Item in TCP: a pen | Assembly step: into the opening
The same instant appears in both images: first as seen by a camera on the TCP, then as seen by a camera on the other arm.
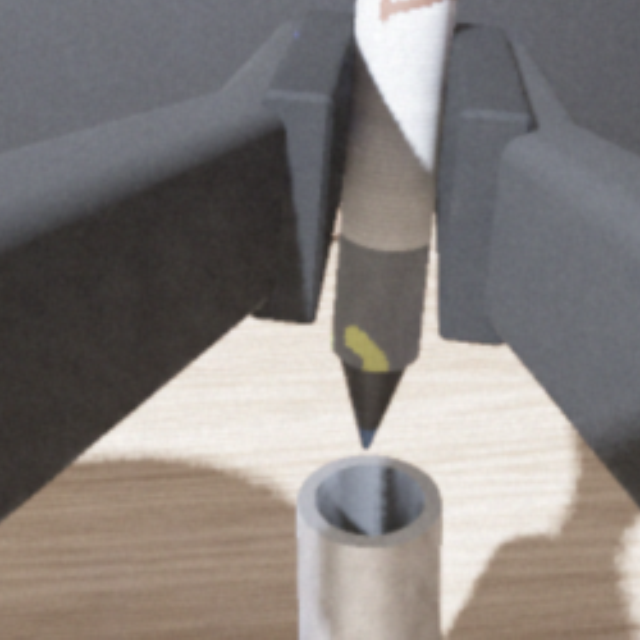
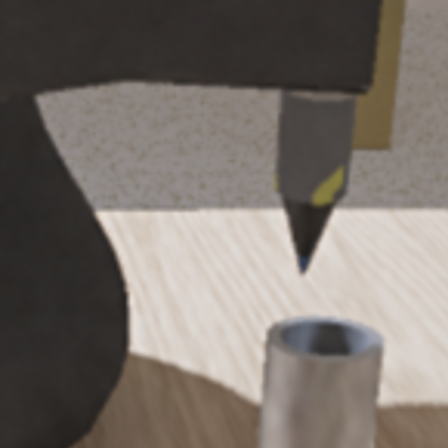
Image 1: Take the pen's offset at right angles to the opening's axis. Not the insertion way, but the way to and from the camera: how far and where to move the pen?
3.7 mm farther from the camera
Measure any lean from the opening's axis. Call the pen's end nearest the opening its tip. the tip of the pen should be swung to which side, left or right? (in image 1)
right
